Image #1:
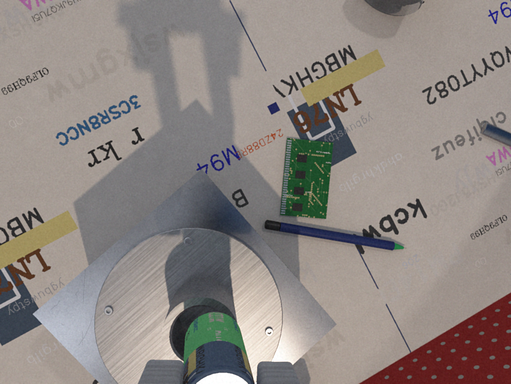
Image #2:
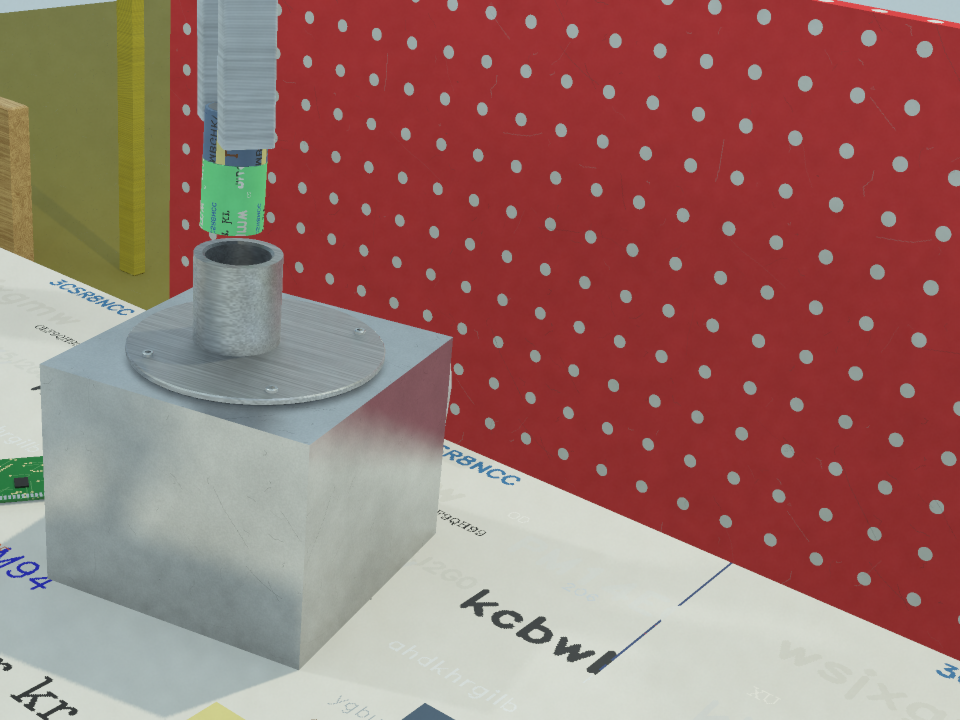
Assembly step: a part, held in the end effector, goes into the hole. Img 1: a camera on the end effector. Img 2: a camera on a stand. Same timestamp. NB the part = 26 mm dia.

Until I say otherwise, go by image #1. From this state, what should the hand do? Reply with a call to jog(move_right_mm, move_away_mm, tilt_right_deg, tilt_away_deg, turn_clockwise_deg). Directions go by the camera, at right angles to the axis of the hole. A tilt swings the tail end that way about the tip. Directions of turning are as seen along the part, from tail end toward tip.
jog(-6.2, 1.7, -3, -2, 0)
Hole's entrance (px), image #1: [200, 335]
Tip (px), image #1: [213, 339]
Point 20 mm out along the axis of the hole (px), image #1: [198, 353]
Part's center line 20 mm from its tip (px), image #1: [215, 361]
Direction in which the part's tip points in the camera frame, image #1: [-0.15, -0.07, 0.99]
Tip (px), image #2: [231, 227]
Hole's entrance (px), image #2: [238, 252]
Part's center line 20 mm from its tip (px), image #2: [233, 180]
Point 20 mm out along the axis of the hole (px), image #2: [239, 206]
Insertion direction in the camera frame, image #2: [-0.09, 0.91, 0.40]
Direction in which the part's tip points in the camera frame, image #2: [-0.11, 0.93, 0.34]
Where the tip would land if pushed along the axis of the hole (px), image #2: [231, 247]
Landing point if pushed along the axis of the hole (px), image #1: [213, 331]
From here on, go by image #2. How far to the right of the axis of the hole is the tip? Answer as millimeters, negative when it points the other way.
-3
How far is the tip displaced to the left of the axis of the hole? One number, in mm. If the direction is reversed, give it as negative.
3
